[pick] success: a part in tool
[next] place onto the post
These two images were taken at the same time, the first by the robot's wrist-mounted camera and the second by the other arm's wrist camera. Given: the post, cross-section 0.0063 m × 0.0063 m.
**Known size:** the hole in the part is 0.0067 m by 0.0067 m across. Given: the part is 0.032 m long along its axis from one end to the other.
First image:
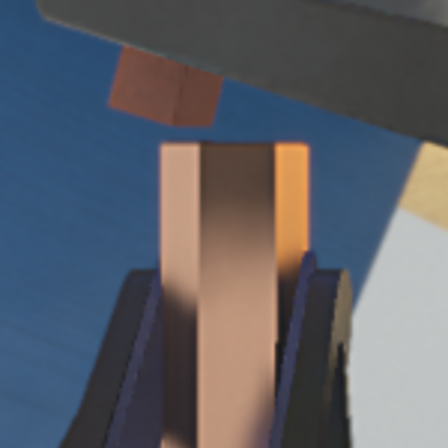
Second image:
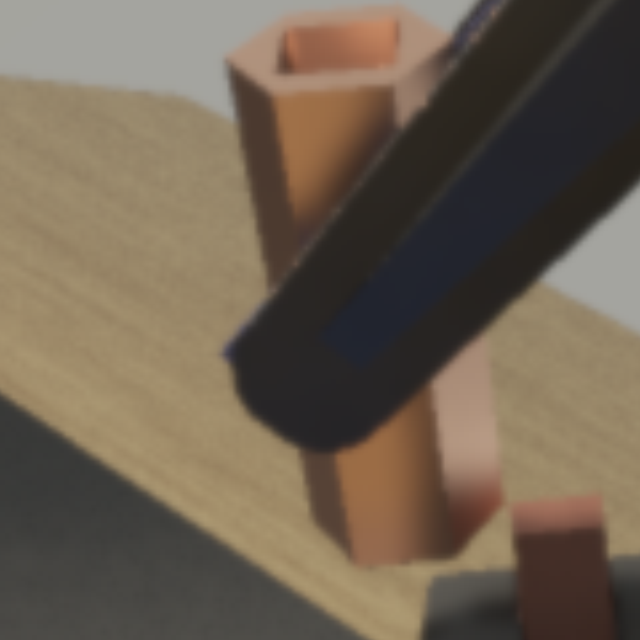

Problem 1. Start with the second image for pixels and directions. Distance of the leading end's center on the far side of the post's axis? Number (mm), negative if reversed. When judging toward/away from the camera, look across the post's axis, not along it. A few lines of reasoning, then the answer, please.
The second image: leading end at (408, 515), post at (557, 514)
The first image: leading end at (235, 142), post at (161, 116)
Let g be the gap along the axis, d the offset away from the second image's camera, and s the offset to the right in the second image
s ≈ -10.0 mm
In the second image it looks 0.9 mm out along the axis: 0.94 g + 0.35 d + 0.01 s = 0.9
In the first image it looks 6.9 mm across the axis (right is positive): -0.82 d - 0.57 s = 6.9
Solving: g = 1.6 mm, d = -1.5 mm
Answer: -1.5
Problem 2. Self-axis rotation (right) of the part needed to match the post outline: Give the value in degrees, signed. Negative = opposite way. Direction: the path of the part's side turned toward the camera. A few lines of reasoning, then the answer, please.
Across its leading end, its midline runs from (318, 522) to (498, 508)
Matched to the post, that would run from (318, 524) to (498, 507)
So it's rolled about 1° left
Answer: +1
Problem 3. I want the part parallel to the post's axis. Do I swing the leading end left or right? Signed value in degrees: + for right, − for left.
0
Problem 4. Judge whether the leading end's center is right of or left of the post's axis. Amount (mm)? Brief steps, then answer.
Leading end at (408, 515), post at (557, 514)
Gap along the axis ≈ 1.7 mm
Pushed straight on, it lands at (411, 538)
Its miss has a component of 147.5 px left
Scale that way ≈ 14.8 px/mm
Offset = 147.5 / 14.8 = 10.0 mm
Answer: Left, 10.0 mm
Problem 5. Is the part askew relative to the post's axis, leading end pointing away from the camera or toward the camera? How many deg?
Away, 16 degrees
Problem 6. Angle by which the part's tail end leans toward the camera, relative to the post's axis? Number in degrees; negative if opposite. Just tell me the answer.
+16
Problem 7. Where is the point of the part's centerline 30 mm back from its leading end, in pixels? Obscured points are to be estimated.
(344, 88)
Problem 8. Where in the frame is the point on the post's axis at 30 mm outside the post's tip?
(510, 57)
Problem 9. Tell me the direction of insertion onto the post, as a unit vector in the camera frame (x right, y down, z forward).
[0.10, 0.91, 0.41]
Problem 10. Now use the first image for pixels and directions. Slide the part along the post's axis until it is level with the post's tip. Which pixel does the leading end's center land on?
(240, 124)
